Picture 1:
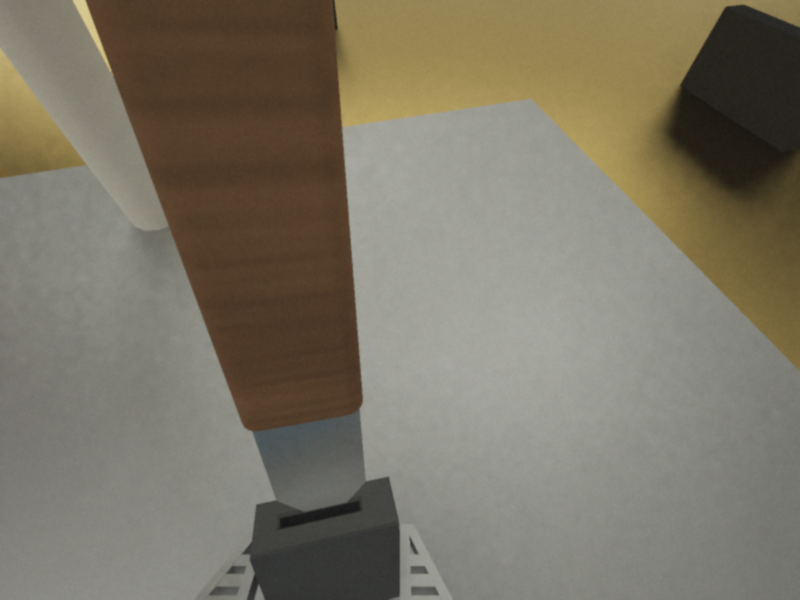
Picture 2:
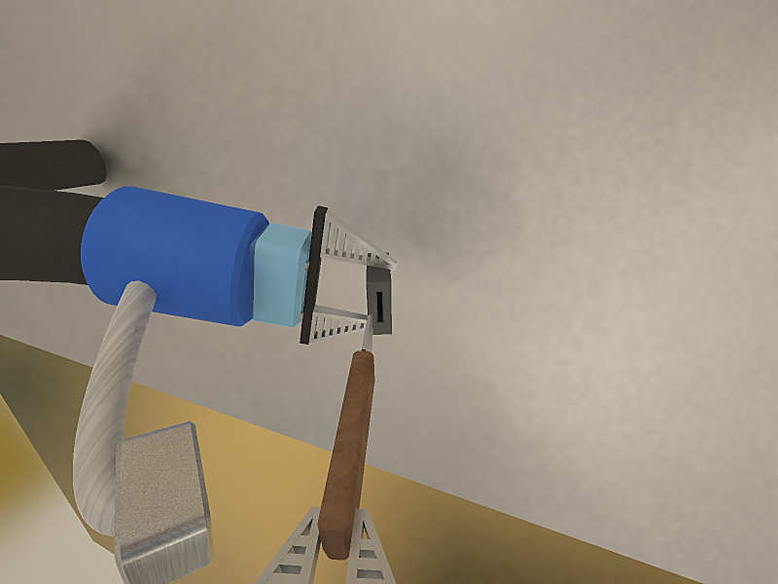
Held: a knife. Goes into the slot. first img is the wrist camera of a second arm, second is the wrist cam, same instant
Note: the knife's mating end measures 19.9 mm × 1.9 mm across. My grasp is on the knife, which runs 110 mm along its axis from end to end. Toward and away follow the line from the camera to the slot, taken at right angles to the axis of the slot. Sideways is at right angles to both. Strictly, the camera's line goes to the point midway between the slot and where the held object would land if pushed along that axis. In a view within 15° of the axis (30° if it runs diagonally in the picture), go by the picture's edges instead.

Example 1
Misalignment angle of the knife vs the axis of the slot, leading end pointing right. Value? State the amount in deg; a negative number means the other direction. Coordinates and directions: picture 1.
1
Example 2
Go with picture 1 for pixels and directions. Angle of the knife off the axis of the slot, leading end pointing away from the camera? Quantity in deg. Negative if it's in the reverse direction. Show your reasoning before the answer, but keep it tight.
Leading end at (325, 505)
50 mm back along its center line: (292, 347)
If it were straight, that would be at (295, 330)
The difference has a component of 15.0 px towards the camera
At about 3.21 px/mm, that's 15.0 / 3.21 = 4.7 mm
Its back end leans asin(4.7 / 50) = 5° that way, so its leading end points away from the camera
So: 5
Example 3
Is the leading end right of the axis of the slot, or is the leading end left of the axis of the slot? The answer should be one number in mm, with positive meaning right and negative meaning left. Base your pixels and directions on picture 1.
1.6
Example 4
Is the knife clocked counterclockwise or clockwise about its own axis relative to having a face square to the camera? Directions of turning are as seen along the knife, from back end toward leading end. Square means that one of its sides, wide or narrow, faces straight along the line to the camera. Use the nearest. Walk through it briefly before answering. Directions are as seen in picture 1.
Across its leading end, its midline runs from (304, 509) to (346, 500)
Square to the camera, that would run from (305, 512) to (346, 497)
So it's rolled about 8° clockwise
So: clockwise
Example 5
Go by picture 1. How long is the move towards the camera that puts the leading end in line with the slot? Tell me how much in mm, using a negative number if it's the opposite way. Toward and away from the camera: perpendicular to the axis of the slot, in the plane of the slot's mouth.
-5.1
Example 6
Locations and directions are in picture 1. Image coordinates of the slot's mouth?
(320, 512)
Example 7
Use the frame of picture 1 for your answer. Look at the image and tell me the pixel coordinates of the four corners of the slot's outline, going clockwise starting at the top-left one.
(279, 516), (359, 499), (360, 509), (278, 527)
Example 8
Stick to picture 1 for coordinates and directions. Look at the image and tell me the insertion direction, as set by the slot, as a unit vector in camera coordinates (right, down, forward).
[0.01, 0.88, 0.48]
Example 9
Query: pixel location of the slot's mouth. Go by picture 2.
(380, 308)
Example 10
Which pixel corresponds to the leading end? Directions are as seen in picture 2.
(371, 321)
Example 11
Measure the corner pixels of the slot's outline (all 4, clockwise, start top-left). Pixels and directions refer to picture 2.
(377, 292), (382, 292), (382, 322), (377, 322)
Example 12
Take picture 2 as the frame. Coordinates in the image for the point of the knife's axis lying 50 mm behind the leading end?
(360, 389)
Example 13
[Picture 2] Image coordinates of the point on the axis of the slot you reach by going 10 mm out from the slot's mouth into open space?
(380, 318)
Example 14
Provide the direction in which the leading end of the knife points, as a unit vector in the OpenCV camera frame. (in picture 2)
[0.05, -0.52, 0.85]
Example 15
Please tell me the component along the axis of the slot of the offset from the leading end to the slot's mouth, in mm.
10.1 mm
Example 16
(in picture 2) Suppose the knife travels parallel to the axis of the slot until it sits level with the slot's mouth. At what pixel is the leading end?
(371, 311)
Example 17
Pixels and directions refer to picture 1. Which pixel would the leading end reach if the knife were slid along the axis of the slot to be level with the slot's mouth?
(330, 529)
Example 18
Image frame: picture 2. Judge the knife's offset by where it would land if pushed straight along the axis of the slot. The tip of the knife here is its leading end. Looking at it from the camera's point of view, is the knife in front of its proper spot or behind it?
behind
